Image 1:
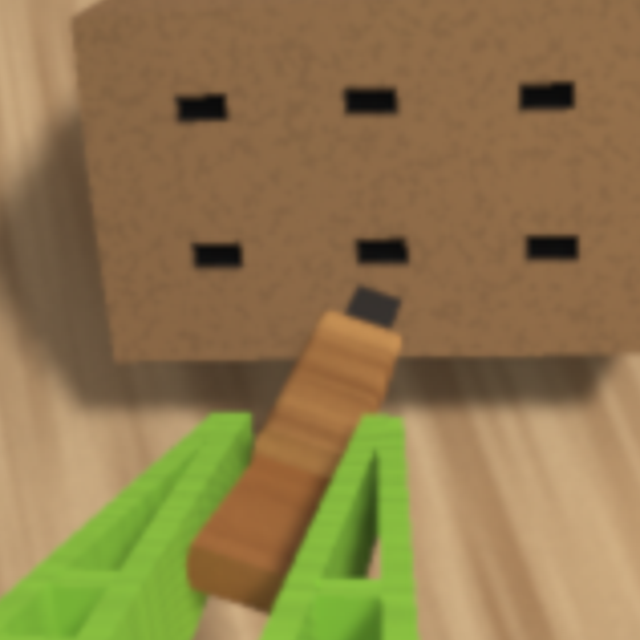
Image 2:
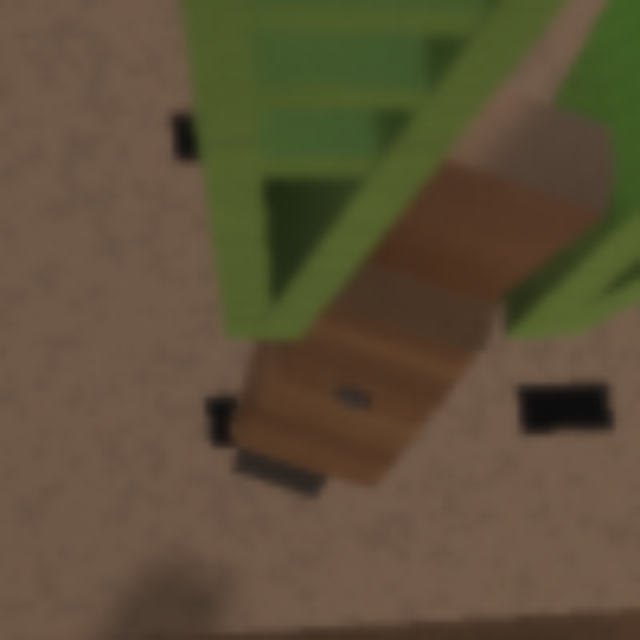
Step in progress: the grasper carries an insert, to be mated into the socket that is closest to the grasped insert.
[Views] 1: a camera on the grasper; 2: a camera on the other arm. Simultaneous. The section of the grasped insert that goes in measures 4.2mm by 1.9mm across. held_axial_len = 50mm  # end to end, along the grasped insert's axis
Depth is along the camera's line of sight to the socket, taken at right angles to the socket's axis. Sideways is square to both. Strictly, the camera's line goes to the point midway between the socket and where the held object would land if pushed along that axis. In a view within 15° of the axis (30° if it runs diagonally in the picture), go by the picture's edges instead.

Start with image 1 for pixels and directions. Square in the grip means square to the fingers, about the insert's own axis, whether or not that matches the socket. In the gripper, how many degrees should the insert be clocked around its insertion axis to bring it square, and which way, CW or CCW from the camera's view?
19.8° CCW
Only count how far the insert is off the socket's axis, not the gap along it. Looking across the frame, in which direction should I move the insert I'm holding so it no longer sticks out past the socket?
To the left.
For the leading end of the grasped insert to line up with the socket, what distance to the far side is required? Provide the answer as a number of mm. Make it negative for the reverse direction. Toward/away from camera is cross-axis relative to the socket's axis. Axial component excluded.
-3
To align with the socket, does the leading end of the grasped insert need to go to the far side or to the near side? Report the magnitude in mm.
3 mm to the near side
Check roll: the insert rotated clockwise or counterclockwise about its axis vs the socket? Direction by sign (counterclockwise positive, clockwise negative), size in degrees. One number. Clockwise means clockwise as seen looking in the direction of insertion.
-21.3
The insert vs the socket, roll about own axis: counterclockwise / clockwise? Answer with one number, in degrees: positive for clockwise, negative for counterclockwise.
21.3
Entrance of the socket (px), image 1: [381, 251]
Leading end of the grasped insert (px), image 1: [377, 300]
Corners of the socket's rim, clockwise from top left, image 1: [356, 240], [405, 239], [407, 262], [358, 263]
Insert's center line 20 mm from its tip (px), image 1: [336, 392]
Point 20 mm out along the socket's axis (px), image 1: [341, 334]
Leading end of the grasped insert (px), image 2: [277, 467]
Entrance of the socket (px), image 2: [257, 419]
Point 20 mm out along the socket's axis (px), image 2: [325, 305]
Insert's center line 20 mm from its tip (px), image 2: [349, 356]
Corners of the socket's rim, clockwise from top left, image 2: [208, 399], [300, 396], [306, 439], [213, 443]
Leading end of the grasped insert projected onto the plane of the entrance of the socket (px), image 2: [265, 486]
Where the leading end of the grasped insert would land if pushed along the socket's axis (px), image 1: [384, 285]
